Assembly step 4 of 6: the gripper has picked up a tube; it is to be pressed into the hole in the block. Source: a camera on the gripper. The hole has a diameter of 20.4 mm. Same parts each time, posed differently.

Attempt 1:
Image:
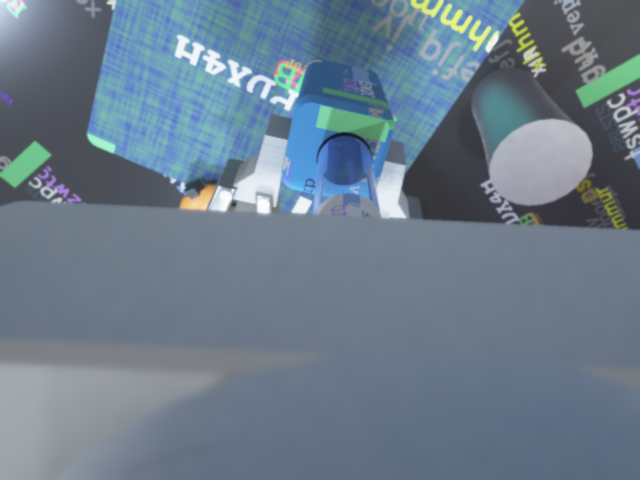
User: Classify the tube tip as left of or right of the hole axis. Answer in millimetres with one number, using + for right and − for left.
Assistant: 0.0

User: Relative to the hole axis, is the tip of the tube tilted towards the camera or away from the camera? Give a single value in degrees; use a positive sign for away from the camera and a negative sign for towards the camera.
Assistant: 0

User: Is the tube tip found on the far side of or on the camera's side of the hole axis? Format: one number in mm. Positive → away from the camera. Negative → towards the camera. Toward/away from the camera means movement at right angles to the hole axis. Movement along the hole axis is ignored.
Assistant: 0.0
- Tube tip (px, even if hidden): [344, 161]
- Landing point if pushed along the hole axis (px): [344, 159]
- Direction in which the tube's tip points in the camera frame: [0.03, -0.48, 0.88]

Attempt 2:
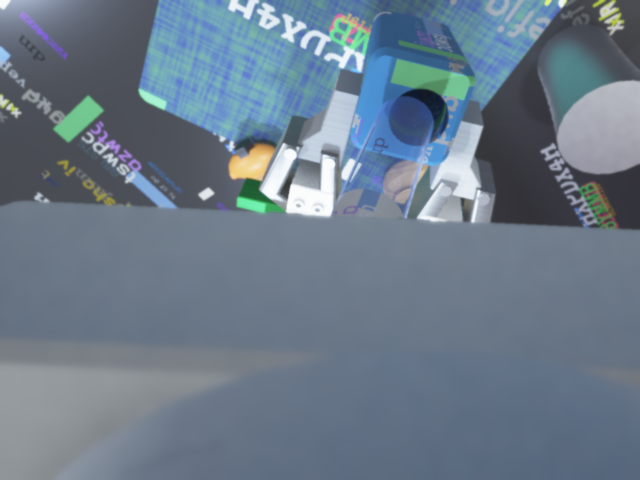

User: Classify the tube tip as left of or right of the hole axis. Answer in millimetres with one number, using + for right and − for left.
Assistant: -4.5

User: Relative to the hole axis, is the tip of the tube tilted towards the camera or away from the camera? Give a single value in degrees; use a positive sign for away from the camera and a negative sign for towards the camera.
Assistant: -8

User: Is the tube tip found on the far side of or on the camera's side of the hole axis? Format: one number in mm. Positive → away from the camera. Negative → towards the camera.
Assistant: -1.4
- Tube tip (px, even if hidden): [405, 121]
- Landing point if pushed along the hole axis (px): [404, 116]
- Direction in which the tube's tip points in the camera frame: [0.31, -0.66, 0.69]

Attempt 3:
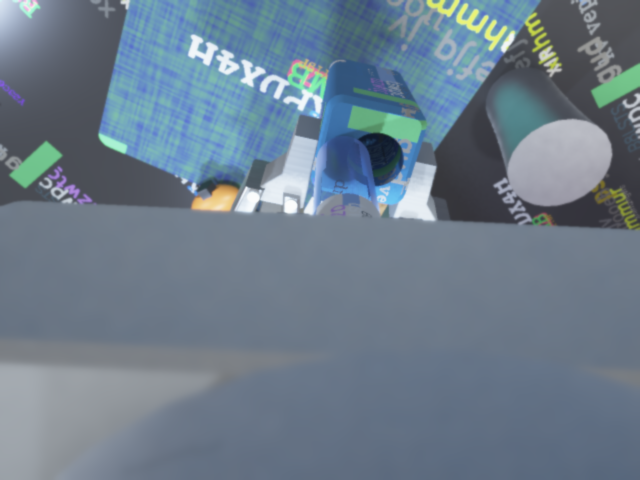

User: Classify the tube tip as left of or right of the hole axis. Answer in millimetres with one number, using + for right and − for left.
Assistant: -11.6

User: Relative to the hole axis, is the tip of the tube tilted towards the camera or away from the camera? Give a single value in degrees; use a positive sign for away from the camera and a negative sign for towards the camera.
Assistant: 0
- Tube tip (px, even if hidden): [343, 161]
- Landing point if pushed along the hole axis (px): [343, 160]
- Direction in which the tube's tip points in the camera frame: [0.02, -0.48, 0.88]

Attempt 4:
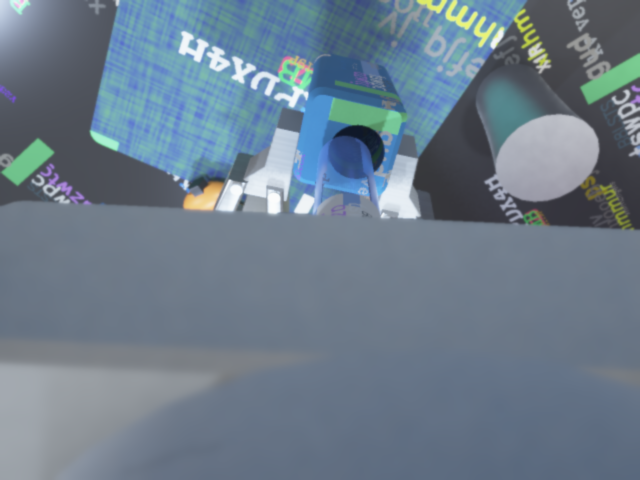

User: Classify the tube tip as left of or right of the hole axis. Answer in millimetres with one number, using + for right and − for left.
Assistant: -4.6

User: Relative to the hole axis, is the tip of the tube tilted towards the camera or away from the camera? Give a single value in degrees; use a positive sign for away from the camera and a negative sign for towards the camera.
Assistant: 0

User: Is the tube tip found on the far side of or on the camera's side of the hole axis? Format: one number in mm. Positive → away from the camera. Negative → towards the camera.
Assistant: 2.0
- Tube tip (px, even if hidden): [344, 161]
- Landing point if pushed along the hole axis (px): [344, 158]
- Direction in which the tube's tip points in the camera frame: [0.03, -0.48, 0.88]

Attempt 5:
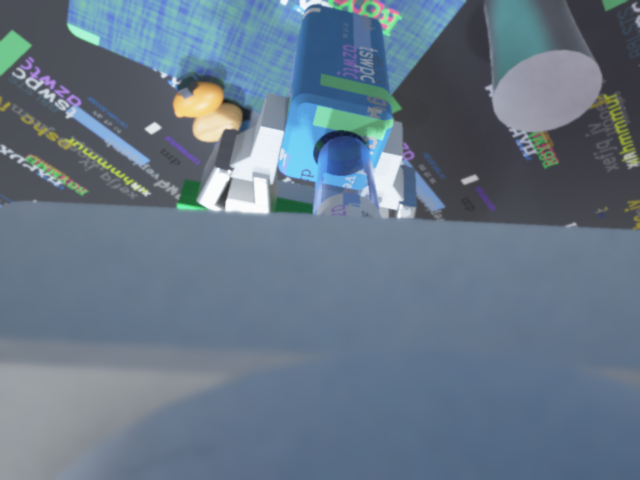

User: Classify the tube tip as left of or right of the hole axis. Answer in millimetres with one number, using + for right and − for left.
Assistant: 1.3

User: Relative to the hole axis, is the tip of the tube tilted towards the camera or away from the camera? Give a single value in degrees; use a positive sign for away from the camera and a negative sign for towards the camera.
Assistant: 18

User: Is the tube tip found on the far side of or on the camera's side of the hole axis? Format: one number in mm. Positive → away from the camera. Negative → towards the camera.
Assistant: 1.1
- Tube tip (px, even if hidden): [344, 161]
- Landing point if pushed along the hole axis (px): [344, 156]
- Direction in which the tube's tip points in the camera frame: [0.03, -0.48, 0.88]

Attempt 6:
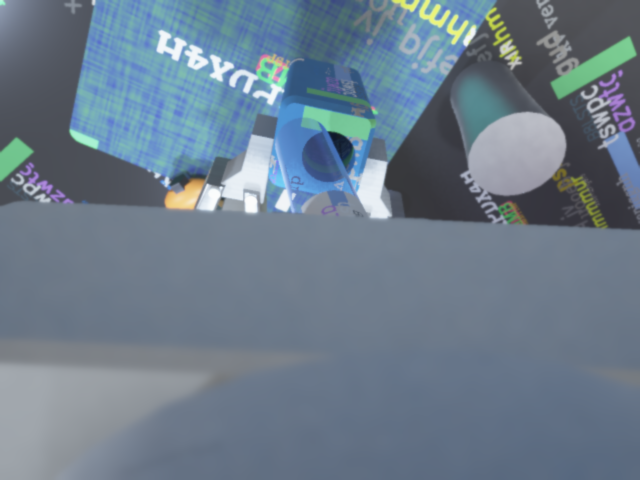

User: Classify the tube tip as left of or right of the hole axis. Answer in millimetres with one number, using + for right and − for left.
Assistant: -9.7

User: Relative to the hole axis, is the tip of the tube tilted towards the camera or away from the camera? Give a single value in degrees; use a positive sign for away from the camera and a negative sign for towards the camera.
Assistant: -6

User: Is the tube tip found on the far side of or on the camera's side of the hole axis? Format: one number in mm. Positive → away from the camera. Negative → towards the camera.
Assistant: -9.5
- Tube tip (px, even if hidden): [302, 142]
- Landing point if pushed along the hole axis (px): [302, 132]
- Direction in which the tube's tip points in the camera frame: [-0.18, -0.57, 0.80]

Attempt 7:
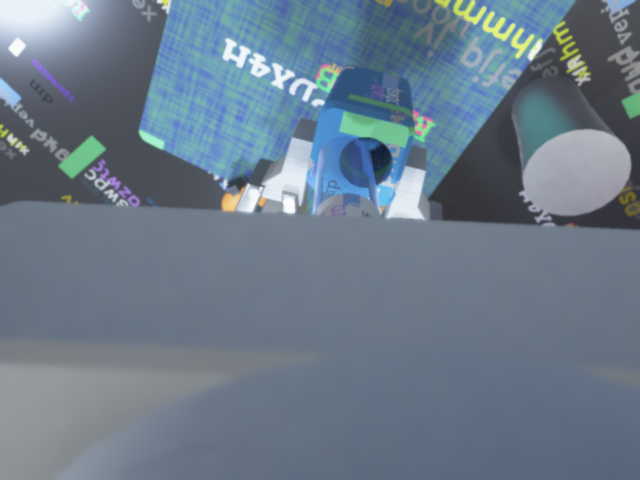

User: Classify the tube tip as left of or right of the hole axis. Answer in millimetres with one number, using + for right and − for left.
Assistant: -7.8

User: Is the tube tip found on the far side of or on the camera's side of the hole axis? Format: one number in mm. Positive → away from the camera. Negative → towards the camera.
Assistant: -3.0
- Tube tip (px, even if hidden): [344, 161]
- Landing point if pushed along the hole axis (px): [347, 151]
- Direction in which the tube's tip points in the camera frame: [0.03, -0.48, 0.88]

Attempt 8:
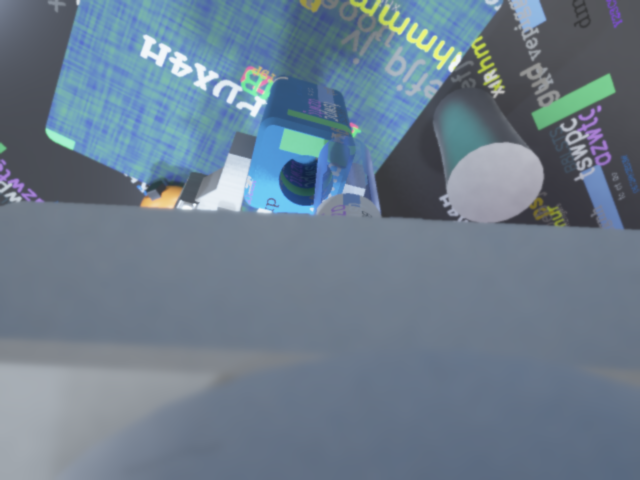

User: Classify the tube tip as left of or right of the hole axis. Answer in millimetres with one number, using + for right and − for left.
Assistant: 14.6

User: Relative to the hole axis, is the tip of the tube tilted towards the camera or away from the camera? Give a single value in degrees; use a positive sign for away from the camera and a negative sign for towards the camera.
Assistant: 0

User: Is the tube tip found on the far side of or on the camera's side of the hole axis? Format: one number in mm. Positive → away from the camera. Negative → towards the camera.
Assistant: -7.7
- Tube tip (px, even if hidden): [344, 161]
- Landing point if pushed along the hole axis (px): [344, 158]
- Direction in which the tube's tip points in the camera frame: [0.03, -0.48, 0.88]
